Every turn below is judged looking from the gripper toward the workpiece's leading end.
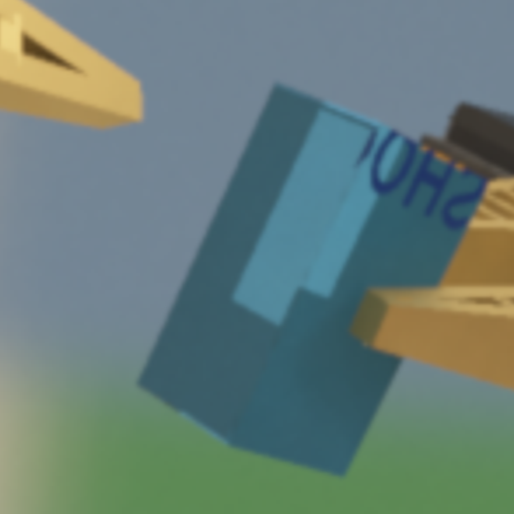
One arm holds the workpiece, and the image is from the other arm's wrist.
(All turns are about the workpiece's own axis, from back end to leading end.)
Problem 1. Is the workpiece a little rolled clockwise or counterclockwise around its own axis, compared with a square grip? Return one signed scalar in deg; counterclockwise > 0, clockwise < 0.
-5
